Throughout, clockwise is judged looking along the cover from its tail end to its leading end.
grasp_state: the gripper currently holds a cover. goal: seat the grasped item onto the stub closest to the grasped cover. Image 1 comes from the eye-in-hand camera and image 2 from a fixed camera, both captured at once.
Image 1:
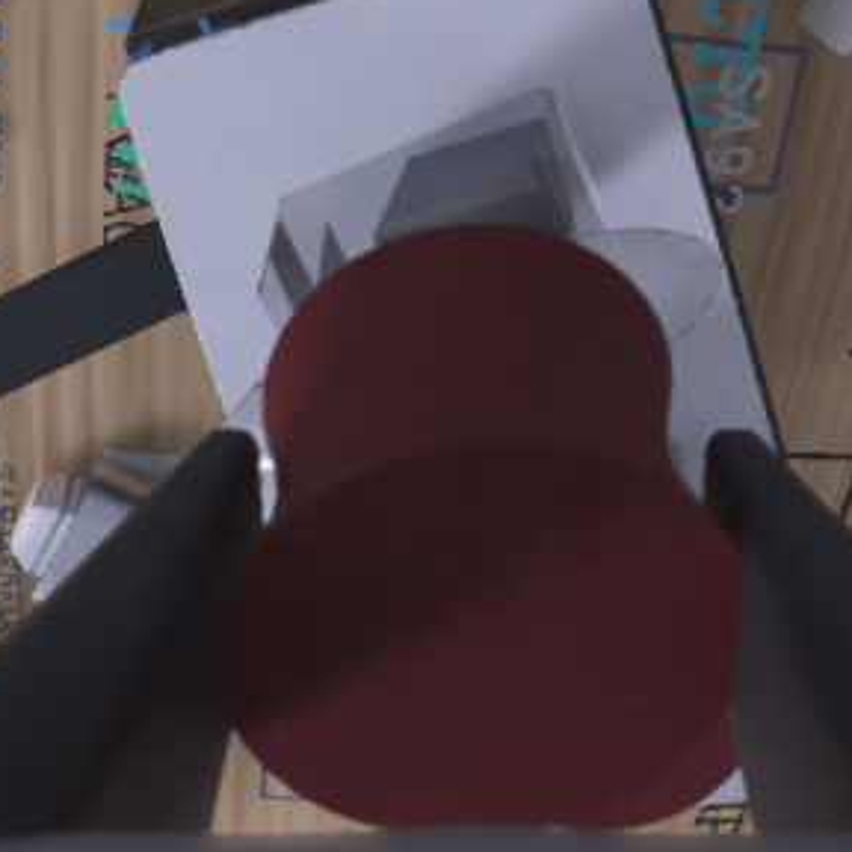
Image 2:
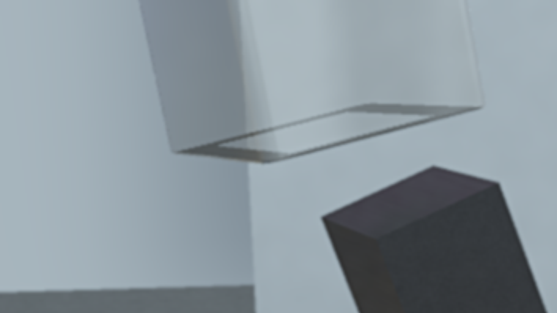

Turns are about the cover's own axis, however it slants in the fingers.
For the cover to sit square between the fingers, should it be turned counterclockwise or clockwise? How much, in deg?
24° clockwise
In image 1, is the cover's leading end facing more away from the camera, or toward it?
Away
